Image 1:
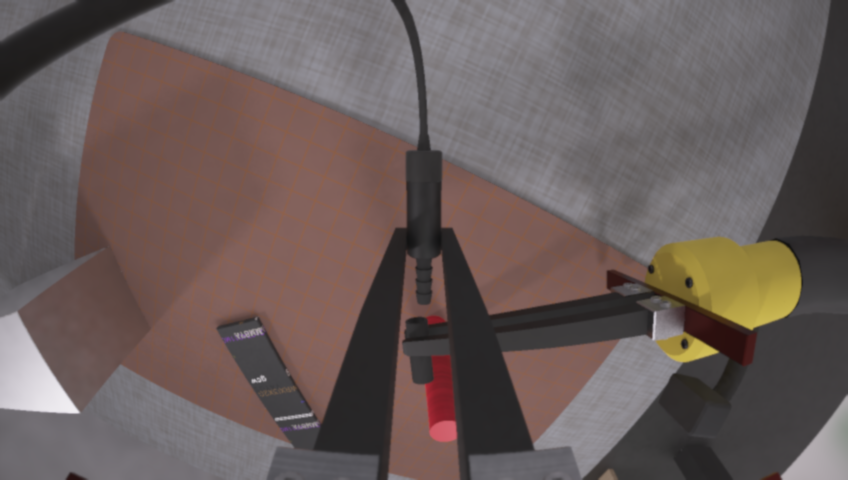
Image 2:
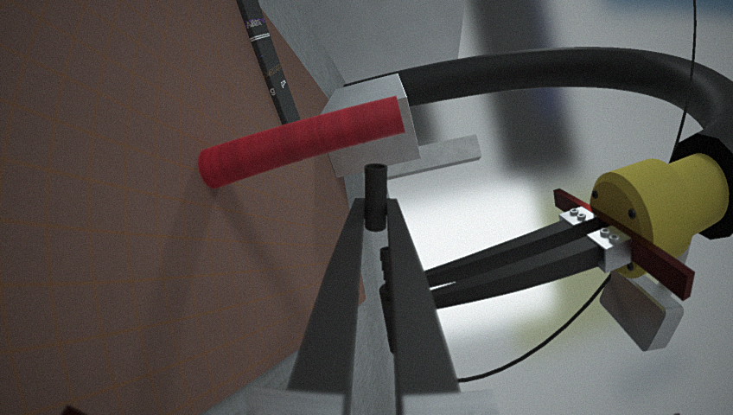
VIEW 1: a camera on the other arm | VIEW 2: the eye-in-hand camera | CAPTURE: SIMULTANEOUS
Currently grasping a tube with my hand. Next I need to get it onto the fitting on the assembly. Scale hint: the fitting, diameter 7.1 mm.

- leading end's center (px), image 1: [416, 320]
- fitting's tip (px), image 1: [423, 302]
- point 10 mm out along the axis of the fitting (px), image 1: [423, 323]
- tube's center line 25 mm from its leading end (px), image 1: [422, 372]
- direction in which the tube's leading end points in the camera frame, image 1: [-0.10, -0.99, -0.11]
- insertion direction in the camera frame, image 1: [0.00, -0.96, -0.28]
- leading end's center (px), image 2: [375, 227]
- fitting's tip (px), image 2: [385, 249]
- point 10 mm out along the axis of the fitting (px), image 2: [382, 228]
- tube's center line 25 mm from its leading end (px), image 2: [375, 174]
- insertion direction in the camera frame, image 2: [0.17, 0.94, 0.29]
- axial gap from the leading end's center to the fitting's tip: 10 mm
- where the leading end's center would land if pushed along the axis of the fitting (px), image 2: [379, 247]
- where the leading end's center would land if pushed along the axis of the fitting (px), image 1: [416, 299]
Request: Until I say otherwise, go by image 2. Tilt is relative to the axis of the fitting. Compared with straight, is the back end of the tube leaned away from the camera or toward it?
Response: Toward the camera
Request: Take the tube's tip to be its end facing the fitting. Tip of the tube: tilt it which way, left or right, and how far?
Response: 10° to the right
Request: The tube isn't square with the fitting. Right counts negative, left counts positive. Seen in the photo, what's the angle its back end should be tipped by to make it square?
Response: 10°
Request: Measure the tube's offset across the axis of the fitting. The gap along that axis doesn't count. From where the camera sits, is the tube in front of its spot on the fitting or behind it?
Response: behind
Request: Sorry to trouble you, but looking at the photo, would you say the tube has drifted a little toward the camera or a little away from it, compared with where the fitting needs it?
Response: away
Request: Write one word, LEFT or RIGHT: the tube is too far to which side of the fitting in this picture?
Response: LEFT
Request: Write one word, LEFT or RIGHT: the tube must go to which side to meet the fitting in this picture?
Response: RIGHT
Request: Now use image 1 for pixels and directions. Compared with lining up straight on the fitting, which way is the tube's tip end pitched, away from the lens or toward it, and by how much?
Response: Away from the lens, 10°
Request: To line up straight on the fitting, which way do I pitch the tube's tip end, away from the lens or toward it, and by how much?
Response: Toward the lens, 10°
